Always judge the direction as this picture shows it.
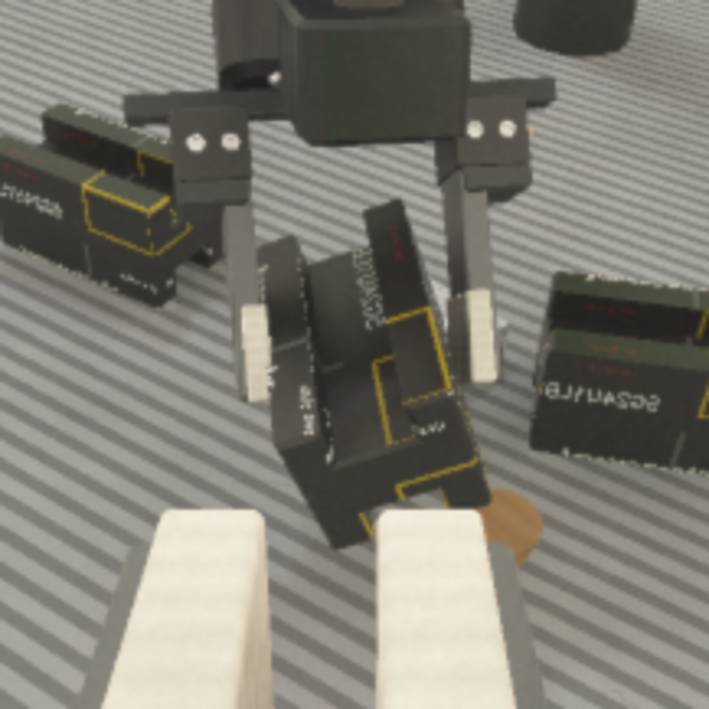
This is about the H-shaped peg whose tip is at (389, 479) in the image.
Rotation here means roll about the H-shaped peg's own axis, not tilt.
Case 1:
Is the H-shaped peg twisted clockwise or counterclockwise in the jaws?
counterclockwise
